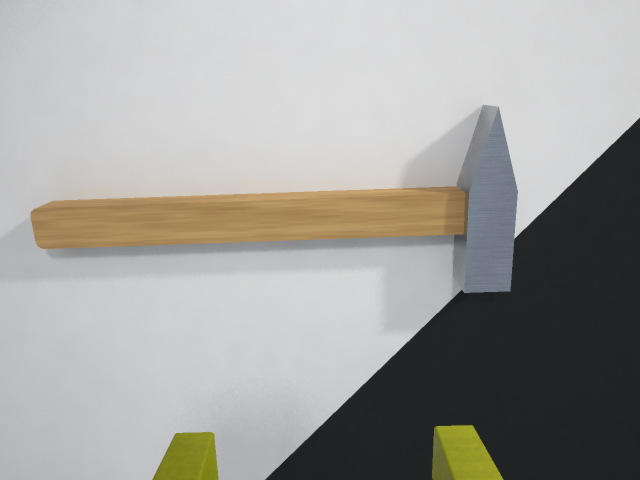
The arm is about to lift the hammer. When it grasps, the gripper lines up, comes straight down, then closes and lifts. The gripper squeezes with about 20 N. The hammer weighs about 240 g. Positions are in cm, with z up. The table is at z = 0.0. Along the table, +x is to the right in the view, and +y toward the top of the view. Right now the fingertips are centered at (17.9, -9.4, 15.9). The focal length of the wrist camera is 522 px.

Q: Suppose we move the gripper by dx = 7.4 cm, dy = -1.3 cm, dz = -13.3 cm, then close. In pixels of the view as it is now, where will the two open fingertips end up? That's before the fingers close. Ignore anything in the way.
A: (448, 269) and (537, 267)

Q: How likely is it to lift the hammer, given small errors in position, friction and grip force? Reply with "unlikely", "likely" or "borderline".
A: unlikely
